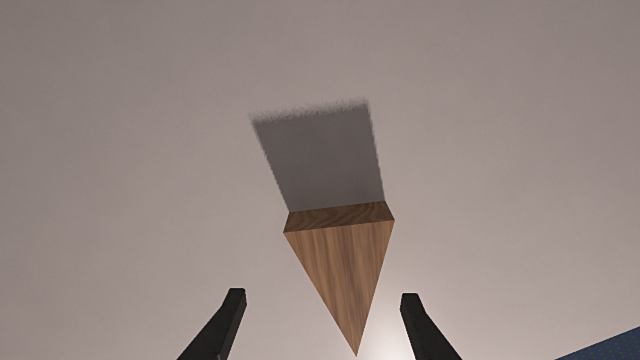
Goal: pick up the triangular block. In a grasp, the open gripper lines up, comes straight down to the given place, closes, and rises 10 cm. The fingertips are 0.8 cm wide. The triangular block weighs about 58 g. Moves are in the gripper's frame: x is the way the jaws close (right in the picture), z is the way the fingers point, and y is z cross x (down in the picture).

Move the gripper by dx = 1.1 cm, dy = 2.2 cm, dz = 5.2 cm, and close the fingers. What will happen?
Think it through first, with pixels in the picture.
Open fingertips: (287, 262) and (391, 265)
Their height above the table: 1.3 cm
Way in: clear.
The fingers overlap it by 1.3 cm from their tips.
Width at the pads: 4.6 cm
Once gripped, the pads press on it about 15° from head-on.
Weight: about 58 g
Center of mass: (343, 263), 0.1 cm horizontally from the middle of where it's gripped
The pads can hold that.
Answer: It's held firmly, and lifts cleanly.

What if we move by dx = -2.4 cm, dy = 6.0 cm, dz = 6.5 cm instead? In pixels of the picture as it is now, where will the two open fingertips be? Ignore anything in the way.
(247, 290) and (337, 292)
